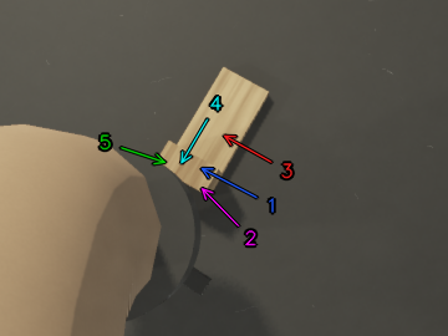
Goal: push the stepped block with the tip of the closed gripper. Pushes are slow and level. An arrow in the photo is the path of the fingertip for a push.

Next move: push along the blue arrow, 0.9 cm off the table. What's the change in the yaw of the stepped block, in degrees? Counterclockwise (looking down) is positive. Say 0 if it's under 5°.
-28
